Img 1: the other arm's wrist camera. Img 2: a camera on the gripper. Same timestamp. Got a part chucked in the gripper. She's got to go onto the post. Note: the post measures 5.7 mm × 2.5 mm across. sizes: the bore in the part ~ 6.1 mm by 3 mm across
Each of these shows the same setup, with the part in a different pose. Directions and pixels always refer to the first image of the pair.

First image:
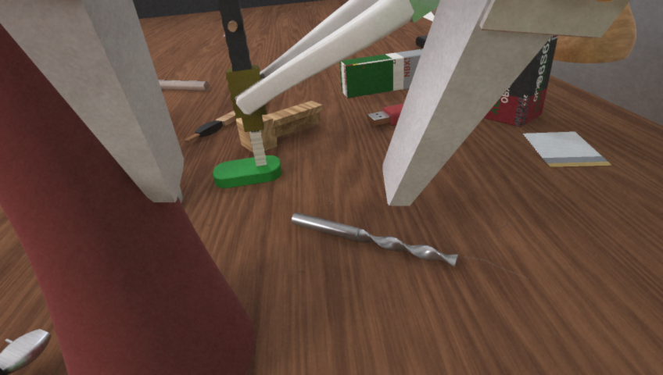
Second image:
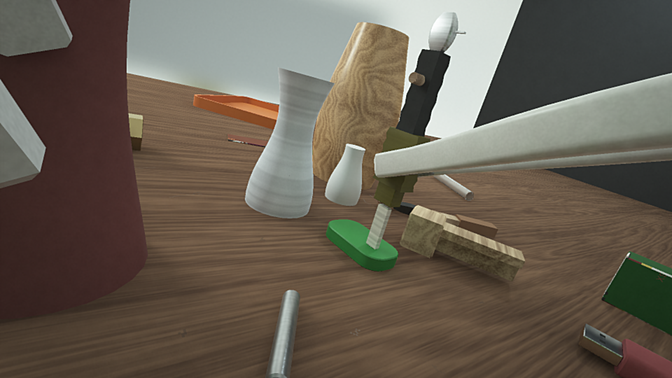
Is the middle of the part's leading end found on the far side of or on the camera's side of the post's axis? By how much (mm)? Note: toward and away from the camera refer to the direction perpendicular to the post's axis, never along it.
0.0 mm

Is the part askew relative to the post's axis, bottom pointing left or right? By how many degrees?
0°

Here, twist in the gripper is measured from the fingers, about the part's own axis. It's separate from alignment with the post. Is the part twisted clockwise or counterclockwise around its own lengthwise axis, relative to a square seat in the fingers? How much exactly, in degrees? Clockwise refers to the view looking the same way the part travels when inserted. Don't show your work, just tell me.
0°

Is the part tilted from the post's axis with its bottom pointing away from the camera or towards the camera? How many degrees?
0°

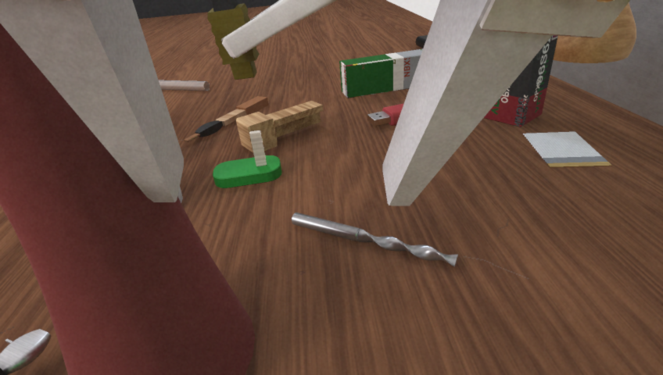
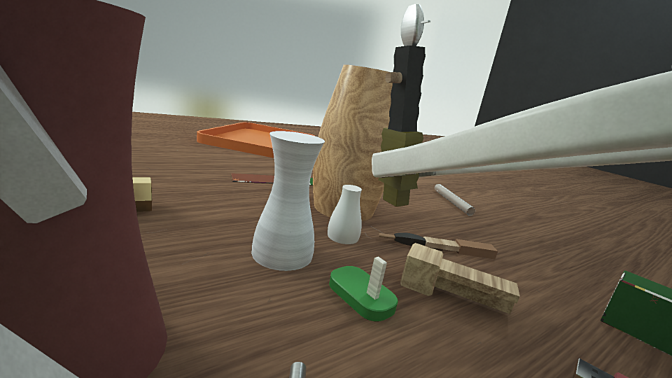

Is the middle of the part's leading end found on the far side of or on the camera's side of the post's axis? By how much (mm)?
Camera's side, 0.5 mm

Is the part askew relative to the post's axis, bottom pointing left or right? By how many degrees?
Right, 5°

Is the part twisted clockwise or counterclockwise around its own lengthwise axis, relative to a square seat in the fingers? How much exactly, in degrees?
Clockwise, 13°

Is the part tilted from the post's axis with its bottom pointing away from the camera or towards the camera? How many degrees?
Away, 6°

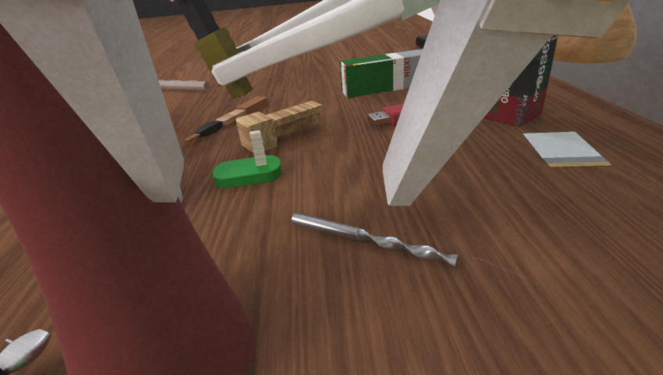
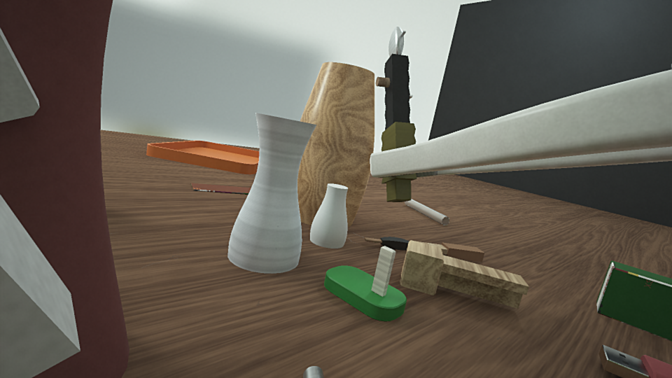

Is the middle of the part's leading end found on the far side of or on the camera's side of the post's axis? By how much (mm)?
Far side, 4.0 mm

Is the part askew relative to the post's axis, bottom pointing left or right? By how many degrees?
Right, 19°

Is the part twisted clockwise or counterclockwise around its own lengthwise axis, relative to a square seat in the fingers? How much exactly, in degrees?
Clockwise, 28°

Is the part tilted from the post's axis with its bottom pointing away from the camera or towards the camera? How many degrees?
Towards, 8°

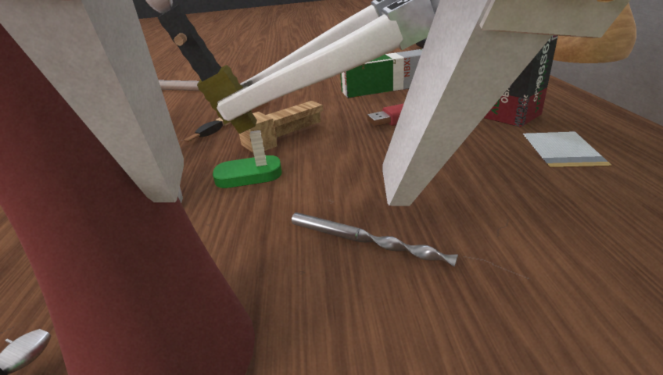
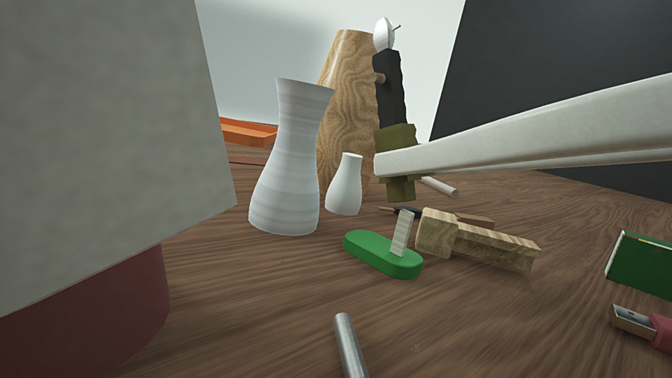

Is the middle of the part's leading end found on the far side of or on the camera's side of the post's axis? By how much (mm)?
Camera's side, 1.6 mm

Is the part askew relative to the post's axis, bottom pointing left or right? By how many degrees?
Right, 22°

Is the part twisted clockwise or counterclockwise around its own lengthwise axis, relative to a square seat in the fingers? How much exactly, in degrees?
Clockwise, 3°

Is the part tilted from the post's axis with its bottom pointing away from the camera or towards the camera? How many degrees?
0°
